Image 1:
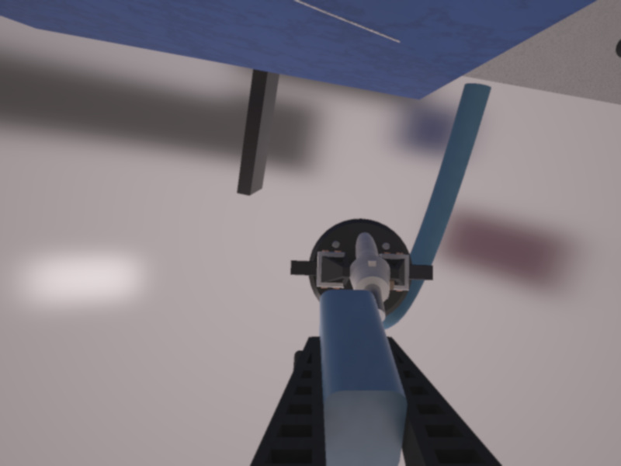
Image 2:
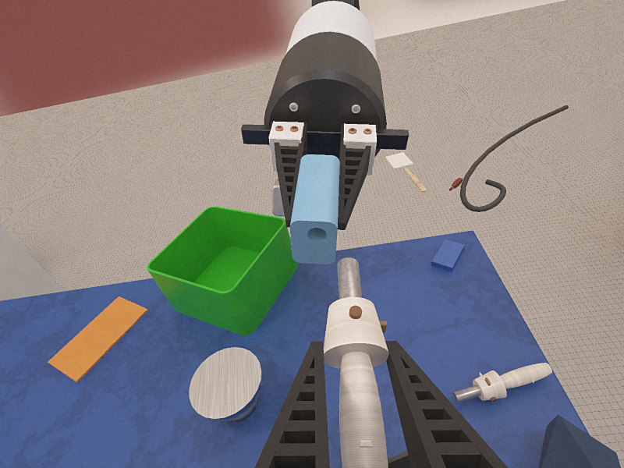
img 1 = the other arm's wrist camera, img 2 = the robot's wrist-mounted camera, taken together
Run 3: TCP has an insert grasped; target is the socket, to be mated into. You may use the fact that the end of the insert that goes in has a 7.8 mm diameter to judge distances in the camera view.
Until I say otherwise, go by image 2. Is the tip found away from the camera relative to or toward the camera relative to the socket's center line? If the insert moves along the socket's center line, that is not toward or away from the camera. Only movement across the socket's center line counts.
toward
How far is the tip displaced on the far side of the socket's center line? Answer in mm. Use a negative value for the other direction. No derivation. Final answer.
-2.9
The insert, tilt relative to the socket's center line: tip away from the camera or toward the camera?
toward
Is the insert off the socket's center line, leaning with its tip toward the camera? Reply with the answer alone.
yes
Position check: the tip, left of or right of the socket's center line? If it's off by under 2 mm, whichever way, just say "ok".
right
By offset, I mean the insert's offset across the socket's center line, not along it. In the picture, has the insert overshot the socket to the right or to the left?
It has overshot to the right.
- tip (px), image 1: (375, 316)
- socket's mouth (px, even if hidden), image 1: (349, 336)
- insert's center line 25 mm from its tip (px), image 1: (371, 284)
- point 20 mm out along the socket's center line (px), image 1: (344, 305)
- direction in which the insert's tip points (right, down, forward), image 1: [-0.08, 0.39, -0.92]
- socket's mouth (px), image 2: (317, 234)
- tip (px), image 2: (347, 263)
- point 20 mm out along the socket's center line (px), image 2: (313, 274)
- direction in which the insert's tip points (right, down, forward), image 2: [0.00, -0.75, 0.66]
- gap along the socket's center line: 16.4 mm
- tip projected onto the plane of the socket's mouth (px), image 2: (348, 231)
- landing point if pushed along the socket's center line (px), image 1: (383, 342)
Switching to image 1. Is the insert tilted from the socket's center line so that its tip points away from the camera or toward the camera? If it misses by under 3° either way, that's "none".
none
